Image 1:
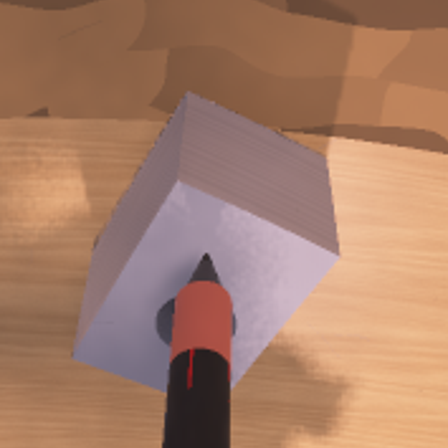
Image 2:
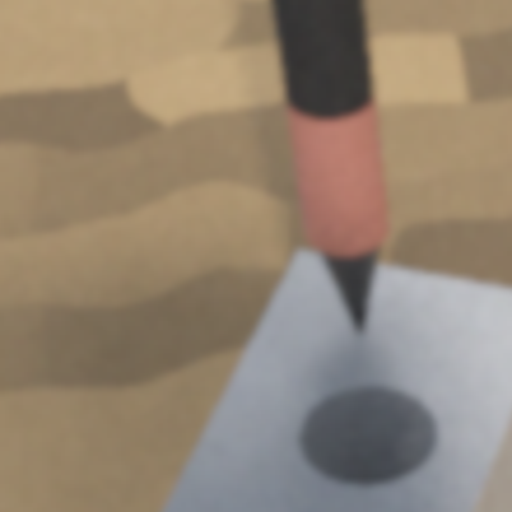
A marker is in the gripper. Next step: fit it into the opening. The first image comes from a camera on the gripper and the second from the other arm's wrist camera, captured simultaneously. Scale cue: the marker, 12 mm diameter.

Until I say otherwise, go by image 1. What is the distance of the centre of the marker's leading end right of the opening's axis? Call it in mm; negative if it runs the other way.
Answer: 1.5
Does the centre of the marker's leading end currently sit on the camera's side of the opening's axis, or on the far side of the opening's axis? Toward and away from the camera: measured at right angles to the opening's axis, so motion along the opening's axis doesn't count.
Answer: Camera's side
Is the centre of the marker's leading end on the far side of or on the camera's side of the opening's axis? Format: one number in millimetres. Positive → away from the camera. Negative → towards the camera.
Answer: -21.3
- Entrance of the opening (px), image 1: (195, 324)
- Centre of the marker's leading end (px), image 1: (206, 255)
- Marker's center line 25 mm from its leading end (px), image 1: (202, 320)
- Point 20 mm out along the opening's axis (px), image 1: (192, 380)
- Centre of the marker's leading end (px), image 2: (360, 331)
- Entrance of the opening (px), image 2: (368, 435)
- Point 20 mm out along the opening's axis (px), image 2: (355, 331)
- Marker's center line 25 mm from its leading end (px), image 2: (342, 193)
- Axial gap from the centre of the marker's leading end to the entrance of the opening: 0.2 mm
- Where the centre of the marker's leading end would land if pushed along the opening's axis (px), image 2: (360, 332)
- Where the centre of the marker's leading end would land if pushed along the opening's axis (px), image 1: (206, 254)
